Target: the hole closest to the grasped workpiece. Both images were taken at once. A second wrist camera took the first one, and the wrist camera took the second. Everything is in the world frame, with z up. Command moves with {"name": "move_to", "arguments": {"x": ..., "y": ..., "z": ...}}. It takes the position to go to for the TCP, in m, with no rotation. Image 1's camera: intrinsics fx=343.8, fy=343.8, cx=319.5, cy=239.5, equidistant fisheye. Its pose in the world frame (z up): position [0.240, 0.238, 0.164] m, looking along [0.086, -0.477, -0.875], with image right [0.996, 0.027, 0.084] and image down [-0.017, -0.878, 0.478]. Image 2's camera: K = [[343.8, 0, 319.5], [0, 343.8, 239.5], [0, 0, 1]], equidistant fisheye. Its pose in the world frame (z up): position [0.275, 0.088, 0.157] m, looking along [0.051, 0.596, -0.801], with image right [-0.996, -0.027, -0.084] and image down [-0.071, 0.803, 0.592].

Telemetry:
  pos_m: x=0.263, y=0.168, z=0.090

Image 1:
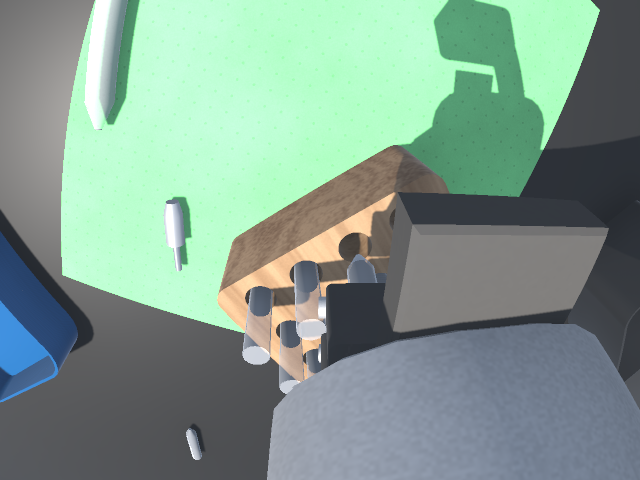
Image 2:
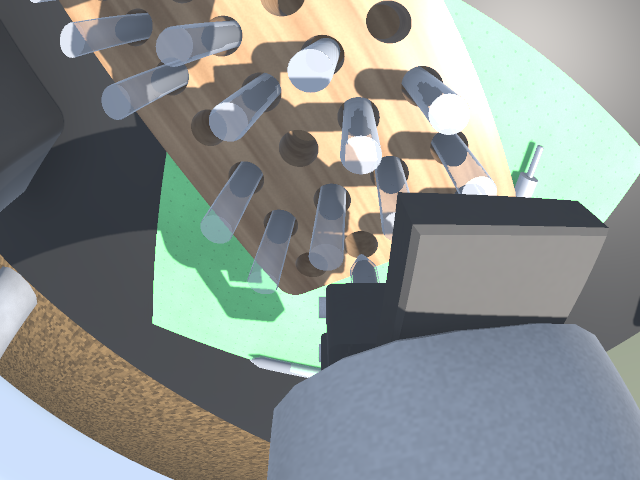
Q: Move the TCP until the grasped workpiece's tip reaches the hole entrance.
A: {"name": "move_to", "arguments": {"x": 0.263, "y": 0.168, "z": 0.083}}
